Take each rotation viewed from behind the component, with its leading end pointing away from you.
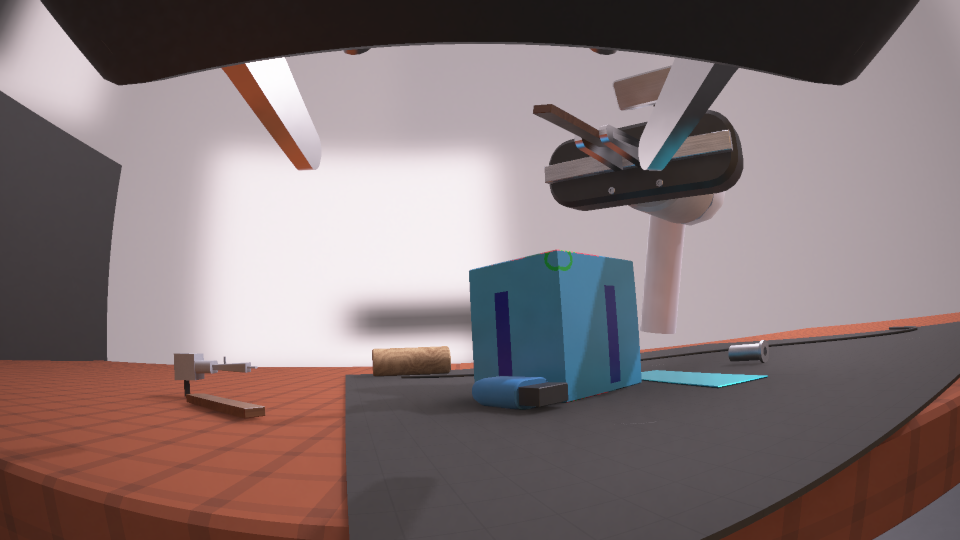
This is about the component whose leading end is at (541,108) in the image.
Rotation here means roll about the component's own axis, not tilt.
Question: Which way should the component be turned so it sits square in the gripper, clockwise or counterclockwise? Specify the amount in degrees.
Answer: 12 degrees clockwise
